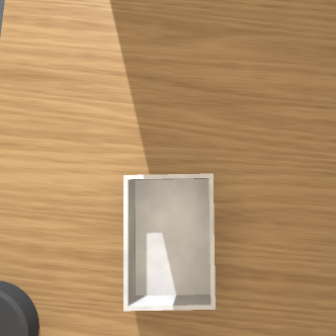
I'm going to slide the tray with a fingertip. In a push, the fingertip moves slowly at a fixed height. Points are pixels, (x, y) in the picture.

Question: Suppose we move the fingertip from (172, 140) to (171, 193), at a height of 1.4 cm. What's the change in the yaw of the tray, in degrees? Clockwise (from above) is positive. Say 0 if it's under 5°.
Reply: 0
